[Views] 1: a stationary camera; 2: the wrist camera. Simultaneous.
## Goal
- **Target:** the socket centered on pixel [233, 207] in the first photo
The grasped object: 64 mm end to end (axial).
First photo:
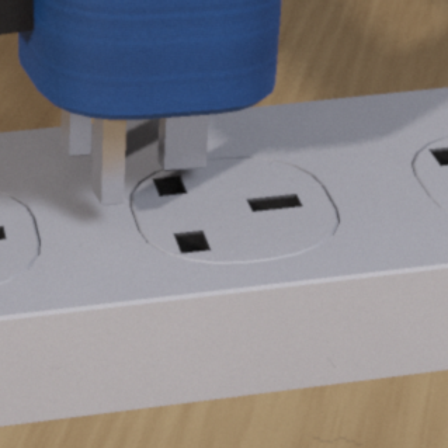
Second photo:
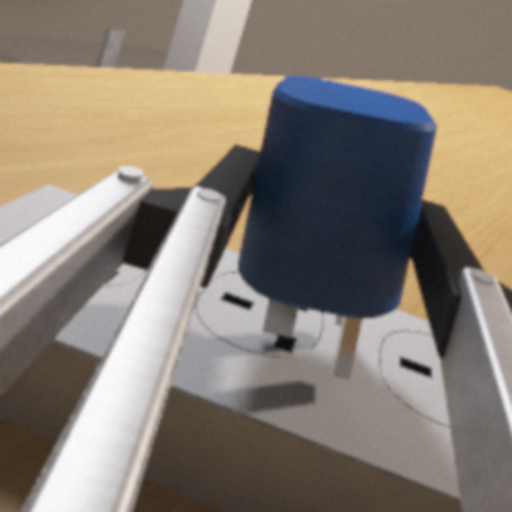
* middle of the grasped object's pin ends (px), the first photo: (142, 169)
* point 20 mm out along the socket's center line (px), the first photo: (231, 103)
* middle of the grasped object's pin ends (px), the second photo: (305, 337)
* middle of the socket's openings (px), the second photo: (261, 310)
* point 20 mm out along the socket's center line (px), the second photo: (281, 242)
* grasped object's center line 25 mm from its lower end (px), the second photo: (325, 244)
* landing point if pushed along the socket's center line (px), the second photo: (302, 350)
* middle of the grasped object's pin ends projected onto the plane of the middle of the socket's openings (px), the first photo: (143, 187)
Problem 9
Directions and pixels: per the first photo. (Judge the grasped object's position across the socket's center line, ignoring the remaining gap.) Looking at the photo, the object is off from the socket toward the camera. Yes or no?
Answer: No
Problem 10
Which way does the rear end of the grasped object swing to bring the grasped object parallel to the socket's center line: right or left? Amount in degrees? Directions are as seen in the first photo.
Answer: 4 degrees left
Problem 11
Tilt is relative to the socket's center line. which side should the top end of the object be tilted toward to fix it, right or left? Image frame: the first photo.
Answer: left
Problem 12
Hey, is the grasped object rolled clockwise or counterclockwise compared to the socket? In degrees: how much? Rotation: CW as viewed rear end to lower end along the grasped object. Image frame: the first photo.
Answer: 7 degrees counterclockwise
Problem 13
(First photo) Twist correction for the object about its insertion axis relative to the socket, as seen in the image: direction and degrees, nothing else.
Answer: clockwise 7°
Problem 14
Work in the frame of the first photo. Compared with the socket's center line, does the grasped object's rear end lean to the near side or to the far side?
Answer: far side
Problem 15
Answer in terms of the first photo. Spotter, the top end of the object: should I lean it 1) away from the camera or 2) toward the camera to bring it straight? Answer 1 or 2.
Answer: 2
